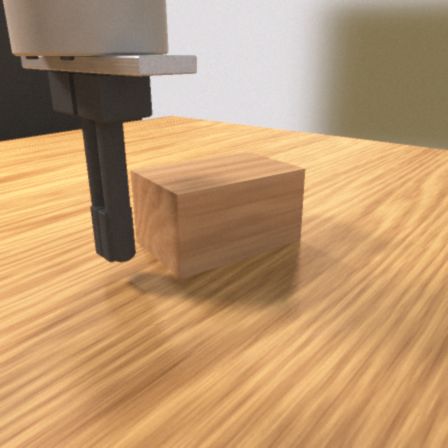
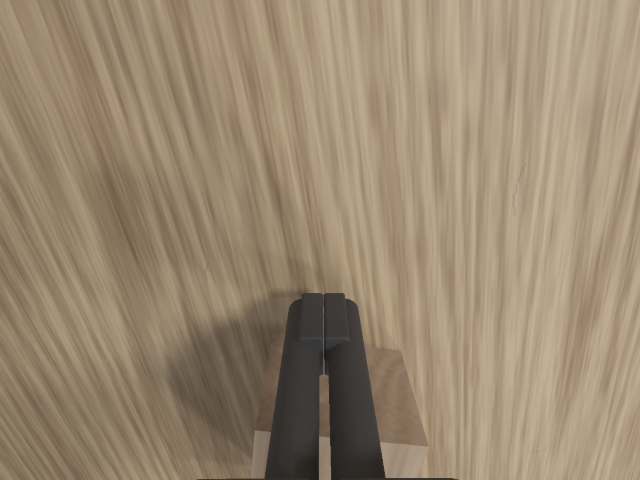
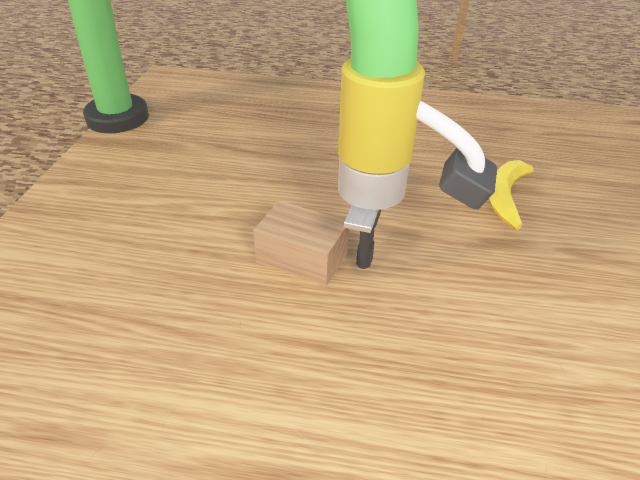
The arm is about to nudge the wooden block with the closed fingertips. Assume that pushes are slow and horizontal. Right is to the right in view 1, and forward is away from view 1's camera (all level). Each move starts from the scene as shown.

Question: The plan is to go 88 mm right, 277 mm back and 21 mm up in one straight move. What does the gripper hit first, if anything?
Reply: Nothing

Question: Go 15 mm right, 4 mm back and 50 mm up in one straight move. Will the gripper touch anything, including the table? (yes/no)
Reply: no

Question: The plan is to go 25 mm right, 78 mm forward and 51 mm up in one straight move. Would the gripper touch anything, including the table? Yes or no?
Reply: Yes
